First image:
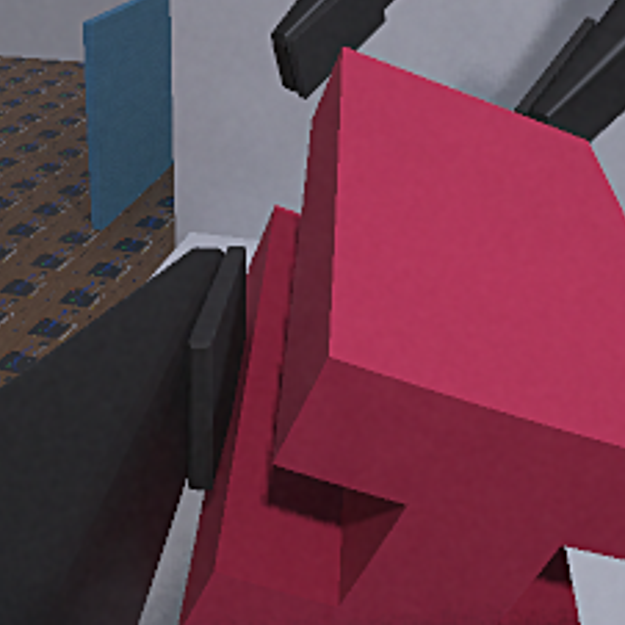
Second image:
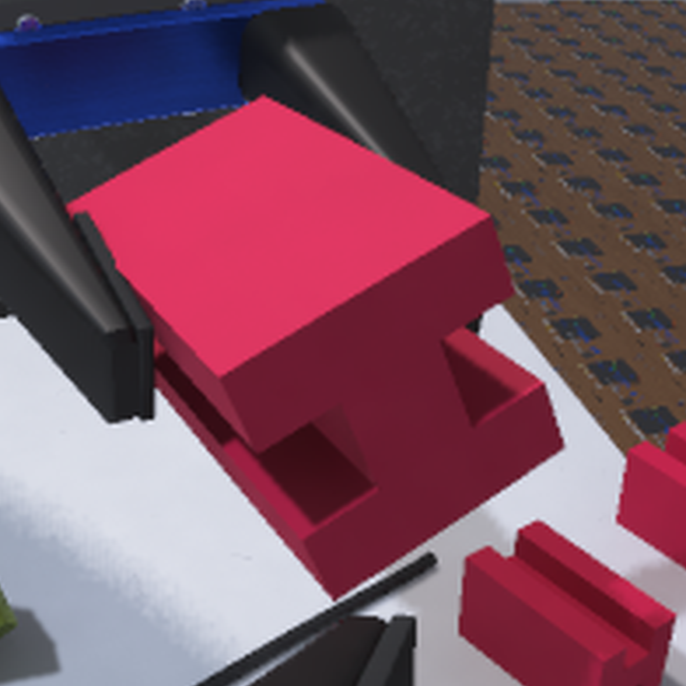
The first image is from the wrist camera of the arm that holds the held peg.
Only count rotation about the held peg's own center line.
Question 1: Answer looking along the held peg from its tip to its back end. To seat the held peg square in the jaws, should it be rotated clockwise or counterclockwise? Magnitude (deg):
20.5° clockwise
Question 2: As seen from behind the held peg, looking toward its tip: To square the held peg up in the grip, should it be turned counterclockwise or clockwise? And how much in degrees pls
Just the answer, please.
20.5° counterclockwise
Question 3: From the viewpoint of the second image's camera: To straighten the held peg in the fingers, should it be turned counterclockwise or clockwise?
Clockwise
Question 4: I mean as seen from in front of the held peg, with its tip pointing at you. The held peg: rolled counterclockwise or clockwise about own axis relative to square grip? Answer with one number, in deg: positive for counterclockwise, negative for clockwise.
20.5
